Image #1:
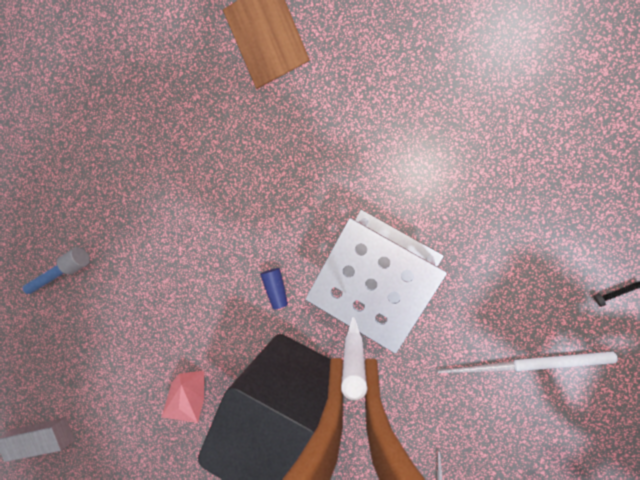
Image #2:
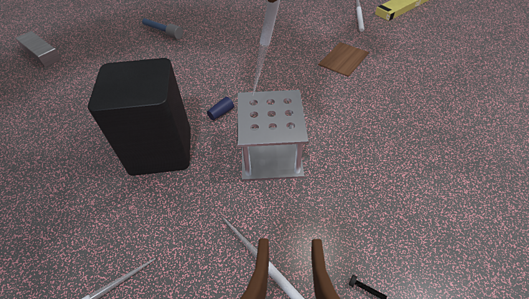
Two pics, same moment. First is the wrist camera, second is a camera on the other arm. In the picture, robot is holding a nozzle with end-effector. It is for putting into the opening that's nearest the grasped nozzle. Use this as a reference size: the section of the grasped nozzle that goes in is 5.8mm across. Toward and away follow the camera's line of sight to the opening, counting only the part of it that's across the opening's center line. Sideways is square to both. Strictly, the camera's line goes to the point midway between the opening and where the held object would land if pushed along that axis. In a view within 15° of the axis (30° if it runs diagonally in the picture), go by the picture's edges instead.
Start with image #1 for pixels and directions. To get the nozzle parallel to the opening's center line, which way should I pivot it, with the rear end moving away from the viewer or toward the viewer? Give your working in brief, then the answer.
Leading end at (353, 318)
50 mm back along its center line: (353, 342)
If it were straight, that would be at (333, 361)
The difference has a component of 24.6 px toward the viewer
At about 2.42 px/mm, that's 24.6 / 2.42 = 10.2 mm
Its rear end leans asin(10.2 / 50) = 12° that way, so its leading end points away from the viewer
Final answer: Away
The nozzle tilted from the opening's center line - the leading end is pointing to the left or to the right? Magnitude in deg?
4° left
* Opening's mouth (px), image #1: (358, 305)
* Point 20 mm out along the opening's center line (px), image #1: (353, 318)
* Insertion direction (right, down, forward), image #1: [0.23, -0.16, 0.96]
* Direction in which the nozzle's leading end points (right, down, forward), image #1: [0.08, 0.00, 1.00]
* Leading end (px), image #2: (252, 95)
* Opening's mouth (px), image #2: (254, 114)
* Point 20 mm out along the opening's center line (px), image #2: (252, 95)
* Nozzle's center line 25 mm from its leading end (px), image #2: (258, 68)
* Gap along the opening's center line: 20.5 mm
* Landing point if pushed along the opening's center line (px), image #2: (254, 114)
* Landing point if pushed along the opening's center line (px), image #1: (359, 305)
